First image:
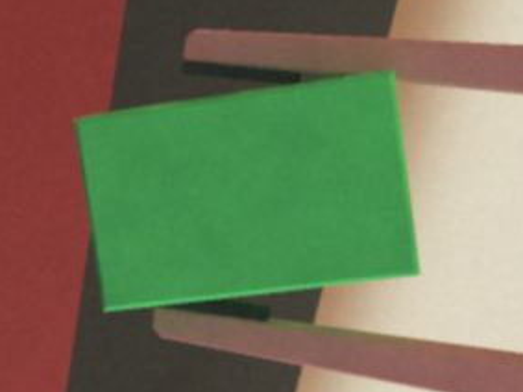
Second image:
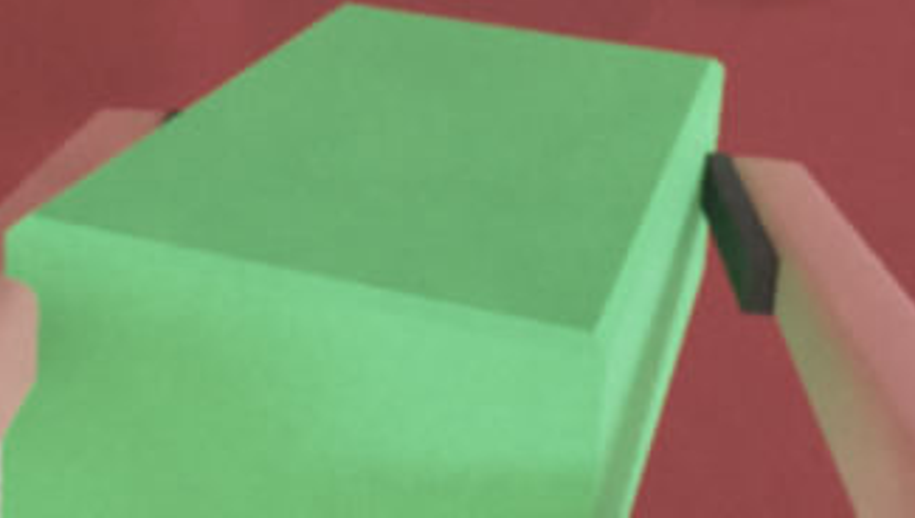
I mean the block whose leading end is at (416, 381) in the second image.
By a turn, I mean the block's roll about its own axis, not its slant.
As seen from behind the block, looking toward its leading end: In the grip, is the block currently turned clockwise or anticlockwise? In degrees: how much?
15° clockwise
